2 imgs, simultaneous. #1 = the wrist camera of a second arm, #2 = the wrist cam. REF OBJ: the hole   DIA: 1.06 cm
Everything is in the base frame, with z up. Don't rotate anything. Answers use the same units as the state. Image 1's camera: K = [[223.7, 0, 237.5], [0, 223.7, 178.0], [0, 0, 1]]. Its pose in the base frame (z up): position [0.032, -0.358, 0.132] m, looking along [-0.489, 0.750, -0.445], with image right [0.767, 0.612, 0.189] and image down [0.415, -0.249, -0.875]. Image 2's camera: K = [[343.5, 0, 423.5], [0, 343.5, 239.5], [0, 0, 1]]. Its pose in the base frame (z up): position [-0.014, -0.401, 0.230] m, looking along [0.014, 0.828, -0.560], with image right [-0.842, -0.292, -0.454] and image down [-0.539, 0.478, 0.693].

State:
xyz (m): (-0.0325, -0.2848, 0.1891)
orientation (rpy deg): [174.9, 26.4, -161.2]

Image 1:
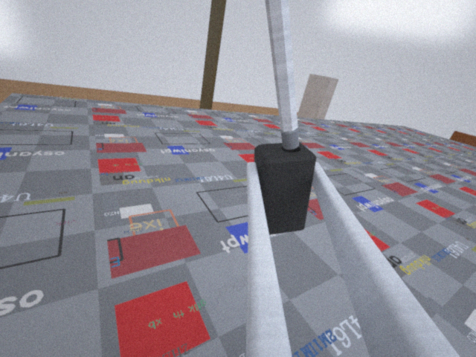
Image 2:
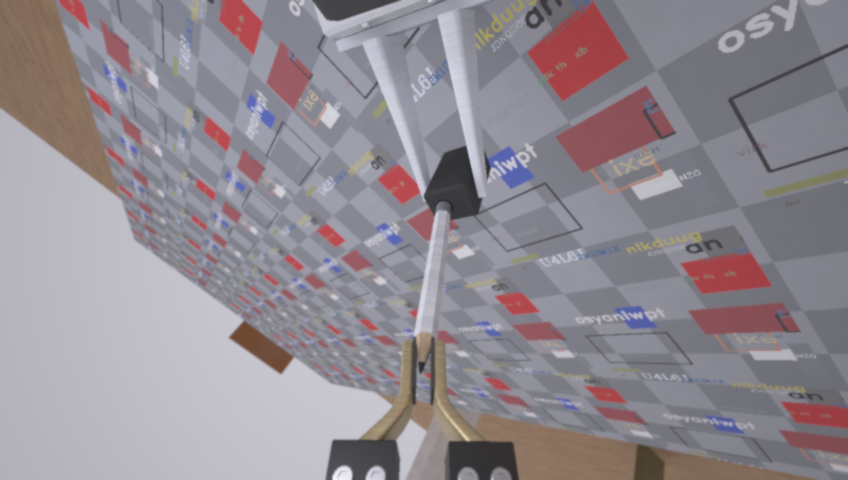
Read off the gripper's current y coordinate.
-0.2848
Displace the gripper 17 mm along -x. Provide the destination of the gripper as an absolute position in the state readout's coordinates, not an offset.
(-0.0495, -0.2848, 0.1891)
